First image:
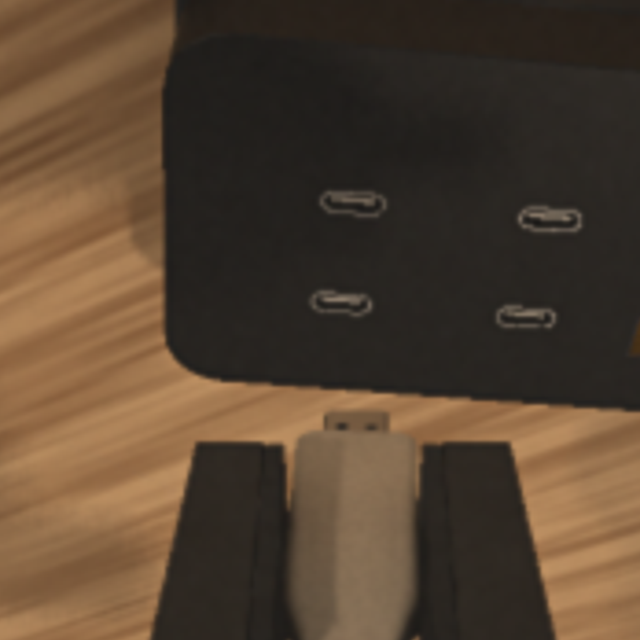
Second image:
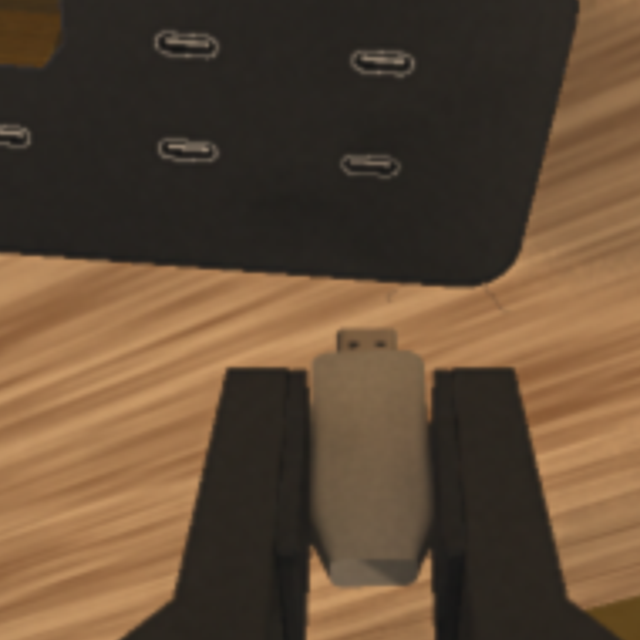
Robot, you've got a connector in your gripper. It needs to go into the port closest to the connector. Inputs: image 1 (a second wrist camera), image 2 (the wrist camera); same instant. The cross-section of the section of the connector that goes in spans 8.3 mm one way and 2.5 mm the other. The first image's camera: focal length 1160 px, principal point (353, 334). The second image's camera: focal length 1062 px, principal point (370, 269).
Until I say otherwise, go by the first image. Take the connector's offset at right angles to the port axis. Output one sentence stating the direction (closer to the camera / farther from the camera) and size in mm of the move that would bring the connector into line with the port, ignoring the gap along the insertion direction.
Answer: Move it 3 mm closer to the camera.
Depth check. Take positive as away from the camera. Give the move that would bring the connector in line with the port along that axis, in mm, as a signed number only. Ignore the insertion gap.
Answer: -3
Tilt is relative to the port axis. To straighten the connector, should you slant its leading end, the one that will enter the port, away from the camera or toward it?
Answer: toward
